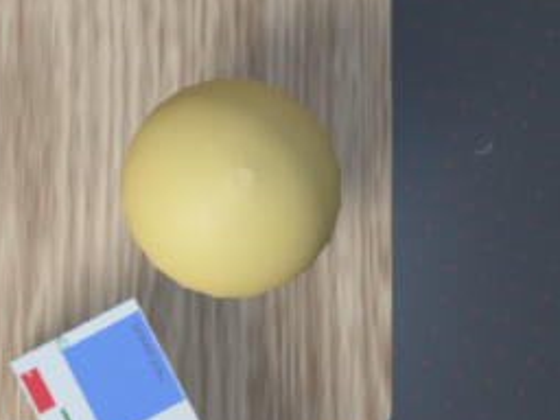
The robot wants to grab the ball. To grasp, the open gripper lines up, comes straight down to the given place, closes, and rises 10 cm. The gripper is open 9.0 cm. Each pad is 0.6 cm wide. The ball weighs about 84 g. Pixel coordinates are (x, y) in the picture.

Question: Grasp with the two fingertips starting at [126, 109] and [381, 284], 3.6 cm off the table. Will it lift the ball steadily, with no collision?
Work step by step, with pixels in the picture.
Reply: Way in: clear.
The fingers overlap it by 2.9 cm from their tips.
Width at the pads: 6.3 cm
Once gripped, the pads press on it about 10° from head-on.
Weight: about 84 g
Center of mass: [231, 187], 0.1 cm horizontally from the middle of where it's gripped
The pads can hold that.
Answer: Yes.
